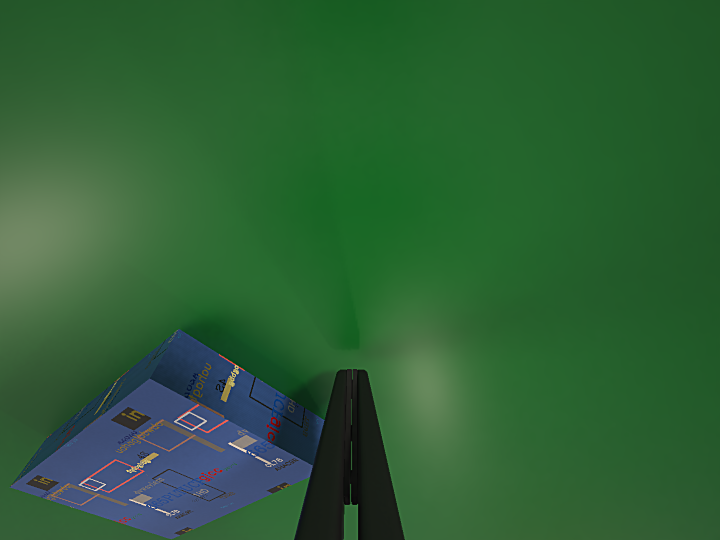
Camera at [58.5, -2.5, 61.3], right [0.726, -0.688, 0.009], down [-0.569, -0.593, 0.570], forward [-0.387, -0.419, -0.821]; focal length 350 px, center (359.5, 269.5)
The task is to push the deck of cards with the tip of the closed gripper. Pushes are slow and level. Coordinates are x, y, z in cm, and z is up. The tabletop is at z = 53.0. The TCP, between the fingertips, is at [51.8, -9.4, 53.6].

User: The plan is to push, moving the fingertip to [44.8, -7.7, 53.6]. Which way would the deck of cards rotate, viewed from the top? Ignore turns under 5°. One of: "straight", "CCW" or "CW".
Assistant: straight

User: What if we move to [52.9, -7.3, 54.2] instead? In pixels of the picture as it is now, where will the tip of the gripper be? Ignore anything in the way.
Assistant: [330, 341]

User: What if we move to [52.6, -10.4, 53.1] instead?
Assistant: [388, 365]
